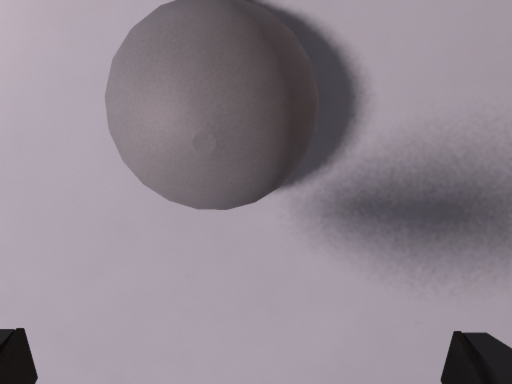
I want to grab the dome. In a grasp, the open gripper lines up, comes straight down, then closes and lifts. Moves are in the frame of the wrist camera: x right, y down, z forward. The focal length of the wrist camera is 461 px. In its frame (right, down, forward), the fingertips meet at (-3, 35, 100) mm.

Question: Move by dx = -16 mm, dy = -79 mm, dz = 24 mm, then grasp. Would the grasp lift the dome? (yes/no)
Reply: no
